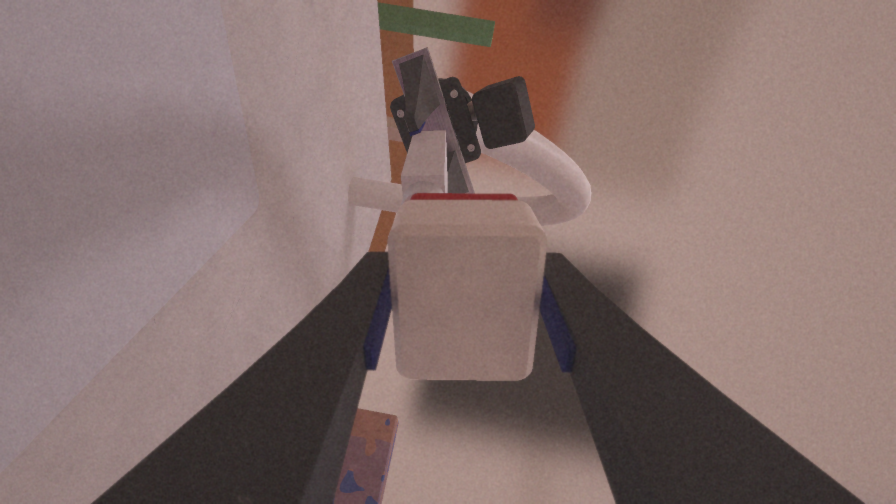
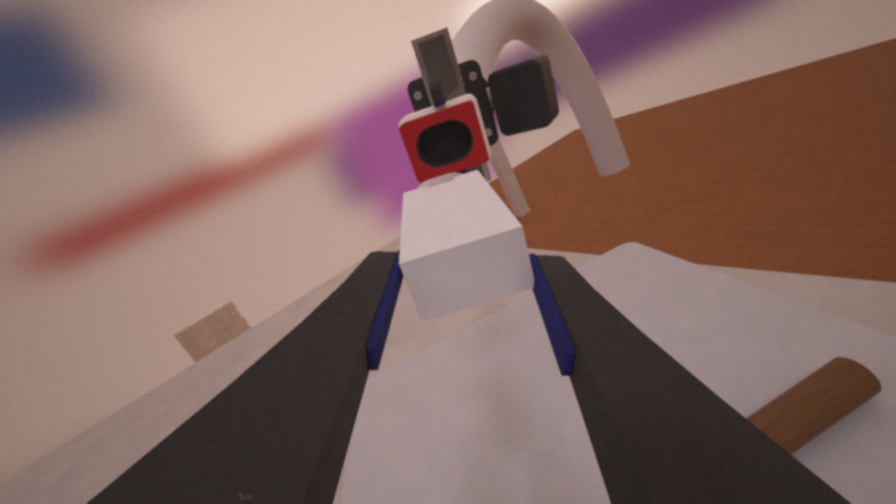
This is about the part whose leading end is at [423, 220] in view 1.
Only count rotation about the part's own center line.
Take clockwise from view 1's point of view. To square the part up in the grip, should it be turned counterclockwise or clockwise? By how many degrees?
17 degrees counterclockwise

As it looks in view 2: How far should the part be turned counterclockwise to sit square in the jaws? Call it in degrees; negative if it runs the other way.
-17

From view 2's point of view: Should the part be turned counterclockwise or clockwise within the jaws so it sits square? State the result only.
Clockwise
